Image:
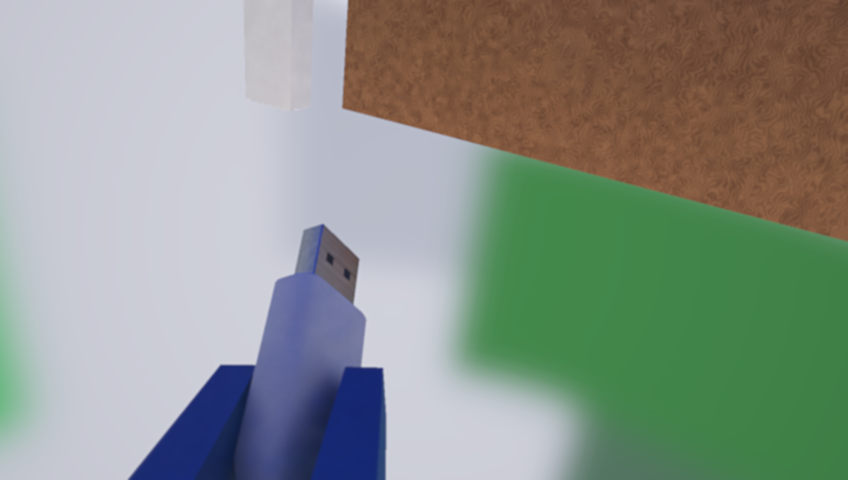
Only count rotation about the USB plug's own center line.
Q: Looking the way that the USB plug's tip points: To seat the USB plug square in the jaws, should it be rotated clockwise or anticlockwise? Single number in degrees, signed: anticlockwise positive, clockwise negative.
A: -26
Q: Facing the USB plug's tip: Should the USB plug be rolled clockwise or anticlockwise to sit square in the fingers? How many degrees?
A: anticlockwise, 26°
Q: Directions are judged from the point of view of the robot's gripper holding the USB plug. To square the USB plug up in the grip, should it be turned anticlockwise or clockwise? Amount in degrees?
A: clockwise, 26°
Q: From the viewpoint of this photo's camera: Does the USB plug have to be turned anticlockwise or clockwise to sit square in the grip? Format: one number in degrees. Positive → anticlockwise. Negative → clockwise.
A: -26
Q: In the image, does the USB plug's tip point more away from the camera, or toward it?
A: away
